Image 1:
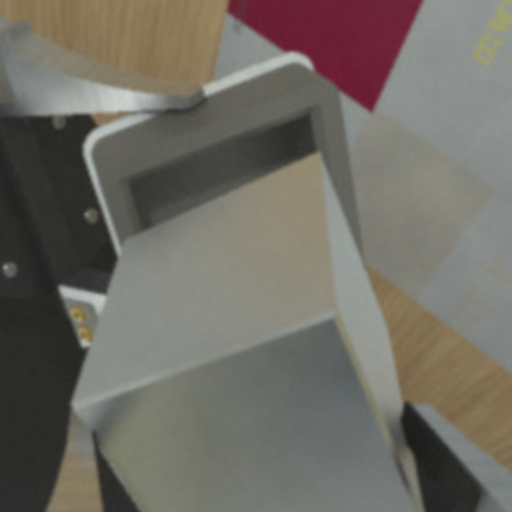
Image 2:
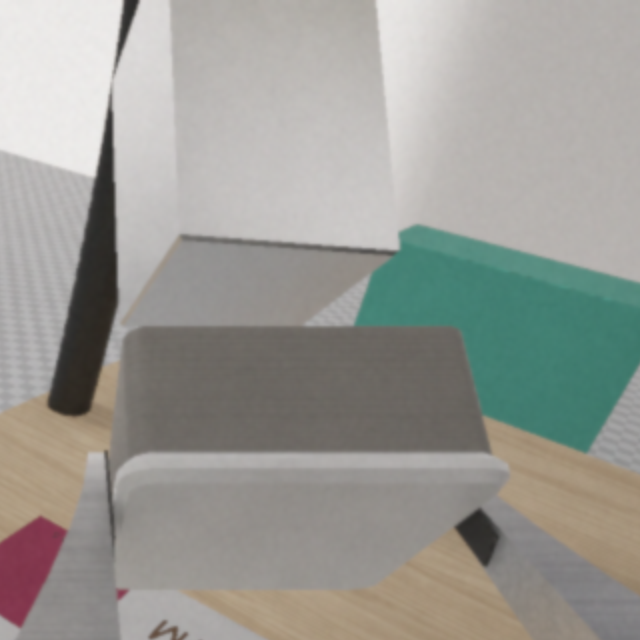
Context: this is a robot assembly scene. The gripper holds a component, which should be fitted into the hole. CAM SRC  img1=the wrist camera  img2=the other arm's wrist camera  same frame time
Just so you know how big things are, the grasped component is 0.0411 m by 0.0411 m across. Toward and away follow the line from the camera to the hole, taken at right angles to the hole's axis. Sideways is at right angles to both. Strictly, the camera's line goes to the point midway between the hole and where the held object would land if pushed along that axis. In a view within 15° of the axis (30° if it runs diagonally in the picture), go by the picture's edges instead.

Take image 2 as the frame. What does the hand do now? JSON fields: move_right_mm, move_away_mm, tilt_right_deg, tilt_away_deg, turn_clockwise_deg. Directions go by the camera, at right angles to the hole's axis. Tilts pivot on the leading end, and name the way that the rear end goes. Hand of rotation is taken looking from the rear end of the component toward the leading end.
{"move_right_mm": -0.2, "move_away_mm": 2.4, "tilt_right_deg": -3, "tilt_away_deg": 15, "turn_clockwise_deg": 10}

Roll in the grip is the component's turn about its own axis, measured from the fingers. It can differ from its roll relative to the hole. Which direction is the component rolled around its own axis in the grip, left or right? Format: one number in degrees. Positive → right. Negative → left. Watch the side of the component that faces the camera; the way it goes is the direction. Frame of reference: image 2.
31
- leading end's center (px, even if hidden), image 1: (255, 282)
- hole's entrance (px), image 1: (239, 236)
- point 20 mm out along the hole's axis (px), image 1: (261, 269)
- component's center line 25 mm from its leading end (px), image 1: (253, 344)
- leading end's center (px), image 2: (244, 294)
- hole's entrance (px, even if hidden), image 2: (257, 412)
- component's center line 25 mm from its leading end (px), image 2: (237, 179)
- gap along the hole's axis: 25.5 mm
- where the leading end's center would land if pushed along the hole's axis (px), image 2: (257, 405)
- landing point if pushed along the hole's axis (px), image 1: (229, 238)
